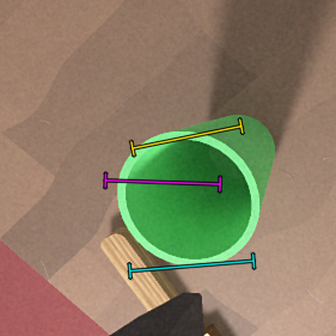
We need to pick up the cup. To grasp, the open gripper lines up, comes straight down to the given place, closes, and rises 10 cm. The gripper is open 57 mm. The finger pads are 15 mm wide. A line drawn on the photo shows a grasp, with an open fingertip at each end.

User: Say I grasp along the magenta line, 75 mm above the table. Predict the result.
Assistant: It's held firmly, and lifts cleanly.
